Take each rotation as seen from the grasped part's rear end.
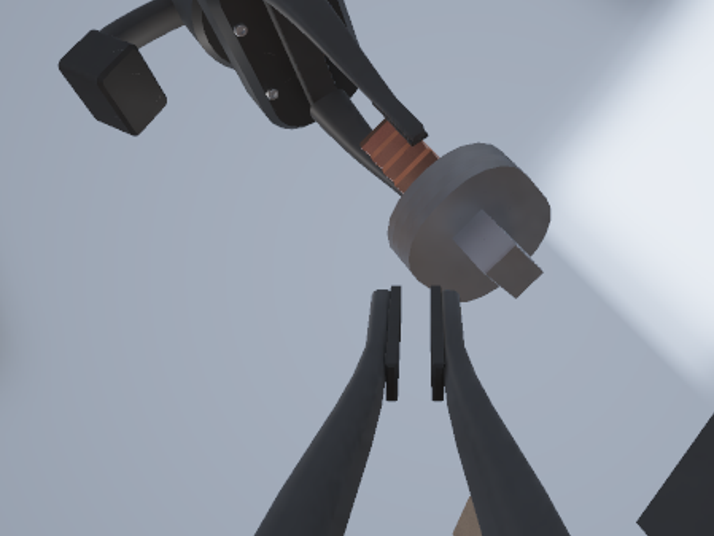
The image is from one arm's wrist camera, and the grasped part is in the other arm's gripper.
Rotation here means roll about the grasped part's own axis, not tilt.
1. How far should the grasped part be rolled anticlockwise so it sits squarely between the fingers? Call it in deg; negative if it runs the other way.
19

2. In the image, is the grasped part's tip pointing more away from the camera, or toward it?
Toward

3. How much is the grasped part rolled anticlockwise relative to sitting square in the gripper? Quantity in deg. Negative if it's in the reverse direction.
-19
